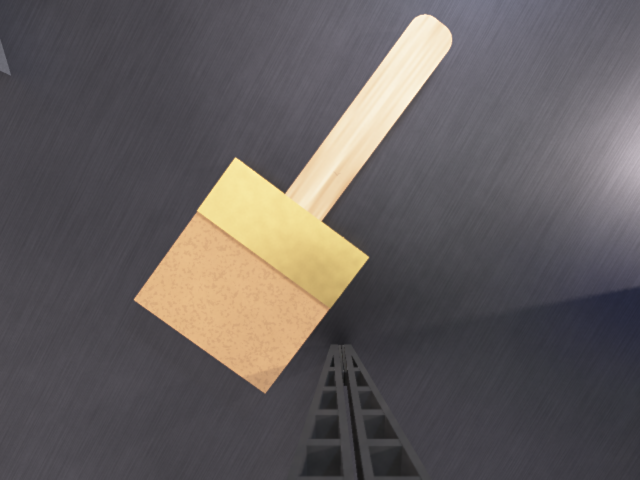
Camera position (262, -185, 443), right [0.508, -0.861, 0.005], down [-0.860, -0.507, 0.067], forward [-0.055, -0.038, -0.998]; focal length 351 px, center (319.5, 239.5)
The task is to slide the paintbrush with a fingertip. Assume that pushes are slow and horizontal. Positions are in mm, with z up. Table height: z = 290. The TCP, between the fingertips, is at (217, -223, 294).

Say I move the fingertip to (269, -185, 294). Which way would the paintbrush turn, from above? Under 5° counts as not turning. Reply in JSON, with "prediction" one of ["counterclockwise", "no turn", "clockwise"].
{"prediction": "counterclockwise"}
